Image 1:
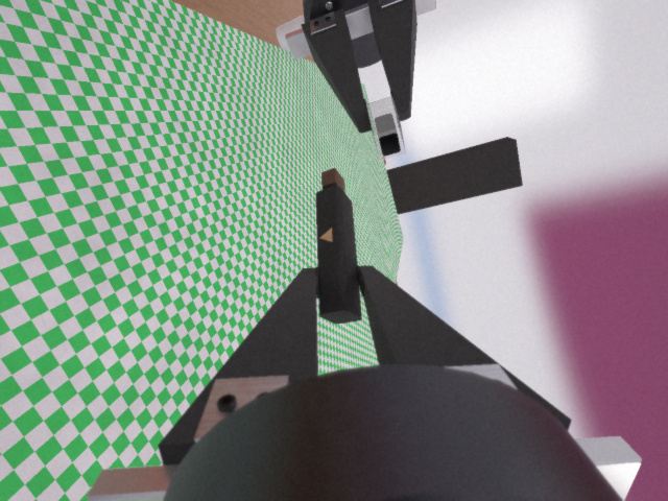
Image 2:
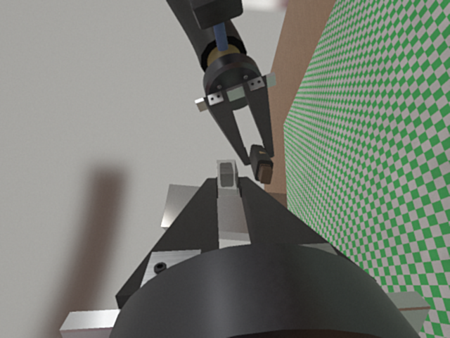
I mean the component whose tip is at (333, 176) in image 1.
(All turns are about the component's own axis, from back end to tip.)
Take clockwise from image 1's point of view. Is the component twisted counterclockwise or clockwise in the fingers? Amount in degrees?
26.6 deg counterclockwise
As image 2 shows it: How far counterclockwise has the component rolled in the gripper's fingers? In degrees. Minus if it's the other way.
-26.6
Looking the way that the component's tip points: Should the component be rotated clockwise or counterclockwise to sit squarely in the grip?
Clockwise
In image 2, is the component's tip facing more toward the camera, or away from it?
Toward
